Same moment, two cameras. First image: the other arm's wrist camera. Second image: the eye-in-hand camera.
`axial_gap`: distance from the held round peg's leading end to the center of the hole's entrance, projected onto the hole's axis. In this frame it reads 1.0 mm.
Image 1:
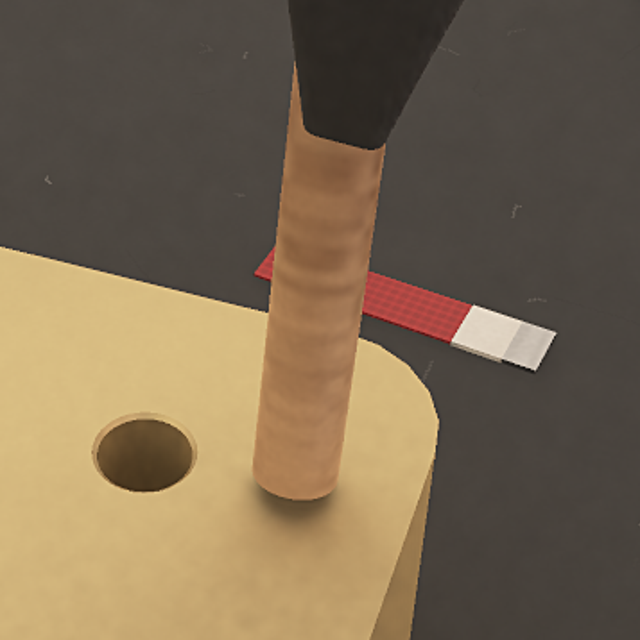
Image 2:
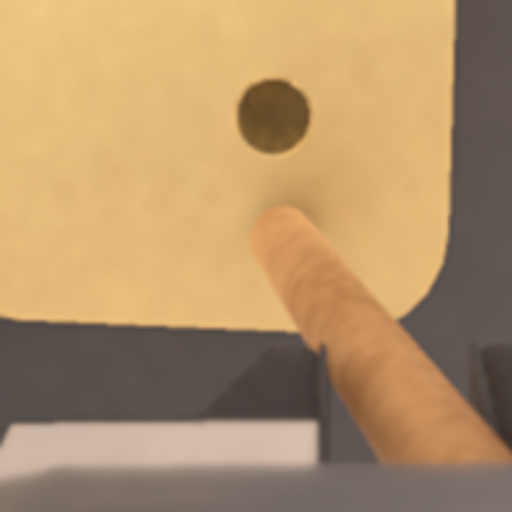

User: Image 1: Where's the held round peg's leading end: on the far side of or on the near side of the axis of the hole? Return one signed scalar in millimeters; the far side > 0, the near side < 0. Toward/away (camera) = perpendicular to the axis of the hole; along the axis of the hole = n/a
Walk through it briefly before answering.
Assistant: Leading end at (294, 473), hole at (144, 451)
Gap along the axis ≈ 1.0 mm
Pushed straight in, it lands at (294, 480)
Its miss has a component of 26.6 px to the near side
Scale that way ≈ 9.21 px/mm
Offset = 26.6 / 9.21 = 2.9 mm
Answer: -2.9

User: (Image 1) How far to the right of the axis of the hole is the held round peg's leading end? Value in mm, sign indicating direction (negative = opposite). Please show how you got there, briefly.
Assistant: Leading end at (294, 473), hole at (144, 451)
Gap along the axis ≈ 1.0 mm
Pushed straight in, it lands at (294, 480)
Its miss has a component of 149.9 px right
Scale that way ≈ 12.08 px/mm
Offset = 149.9 / 12.08 = 12.4 mm
Answer: 12.4

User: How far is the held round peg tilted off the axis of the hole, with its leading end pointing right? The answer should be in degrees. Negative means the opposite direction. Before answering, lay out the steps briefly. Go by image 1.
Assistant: Leading end at (294, 473)
20 mm back along its center line: (320, 262)
If it were straight, that would be at (302, 297)
The difference has a component of 21.5 px right
At about 13.71 px/mm, that's 21.5 / 13.71 = 1.6 mm
Its rear end leans asin(1.6 / 20) = 5° that way, so its leading end points left
Answer: -5

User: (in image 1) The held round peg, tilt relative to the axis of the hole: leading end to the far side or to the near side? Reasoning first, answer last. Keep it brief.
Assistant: Leading end at (294, 473)
20 mm back along its center line: (320, 262)
If it were straight, that would be at (302, 297)
The difference has a component of 40.3 px to the far side
At about 9.16 px/mm, that's 40.3 / 9.16 = 4.4 mm
Its rear end leans asin(4.4 / 20) = 13° that way, so its leading end points to the near side
Answer: Near side

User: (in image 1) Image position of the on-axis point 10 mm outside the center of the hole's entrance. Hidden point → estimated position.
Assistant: (139, 370)

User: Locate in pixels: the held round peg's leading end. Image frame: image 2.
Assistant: (281, 239)

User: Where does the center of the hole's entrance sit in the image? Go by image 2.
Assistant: (273, 117)

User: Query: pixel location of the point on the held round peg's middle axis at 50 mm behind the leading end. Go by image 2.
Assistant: (421, 429)

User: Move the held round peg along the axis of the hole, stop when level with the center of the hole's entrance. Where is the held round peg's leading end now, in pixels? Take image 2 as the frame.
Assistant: (281, 237)

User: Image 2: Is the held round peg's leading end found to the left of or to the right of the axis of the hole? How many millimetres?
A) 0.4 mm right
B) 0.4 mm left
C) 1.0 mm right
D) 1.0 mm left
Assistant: C

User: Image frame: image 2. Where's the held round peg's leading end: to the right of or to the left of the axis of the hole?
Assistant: Right

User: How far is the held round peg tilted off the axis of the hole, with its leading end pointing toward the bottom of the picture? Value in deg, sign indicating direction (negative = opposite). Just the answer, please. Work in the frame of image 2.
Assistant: 0
